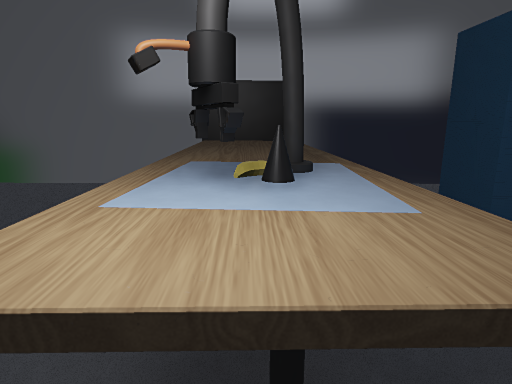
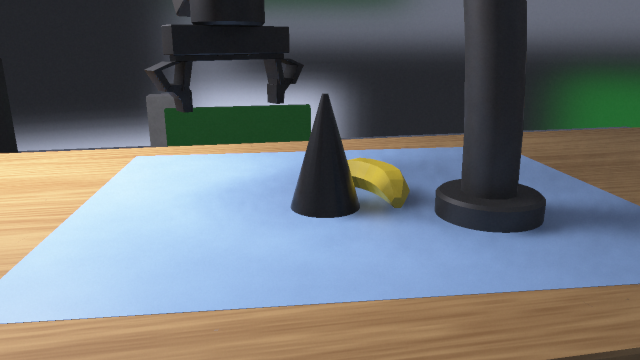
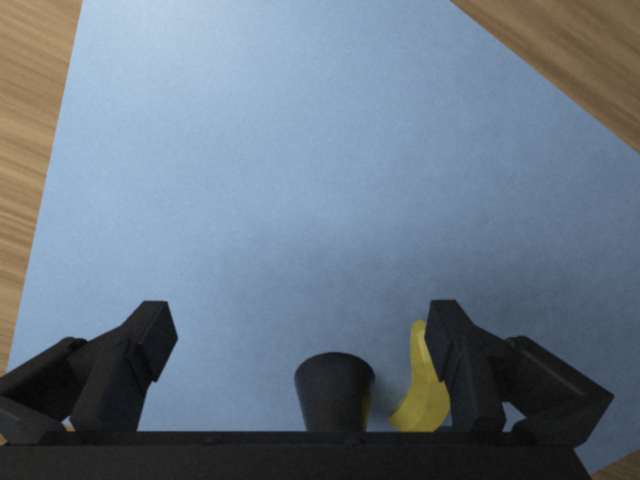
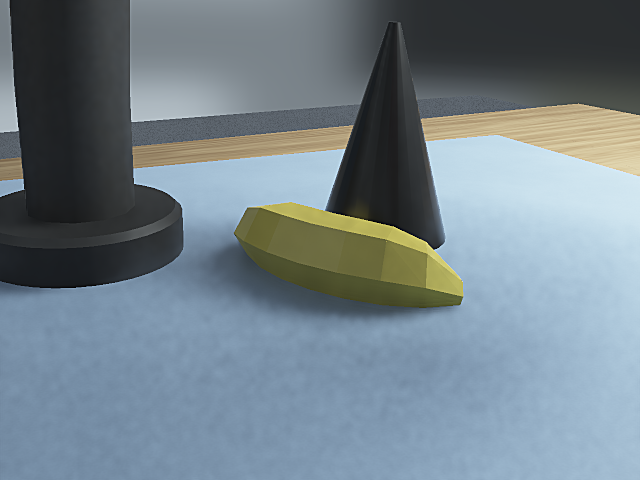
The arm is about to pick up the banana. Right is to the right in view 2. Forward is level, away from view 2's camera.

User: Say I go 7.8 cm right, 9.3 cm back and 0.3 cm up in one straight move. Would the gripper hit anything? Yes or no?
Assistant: No
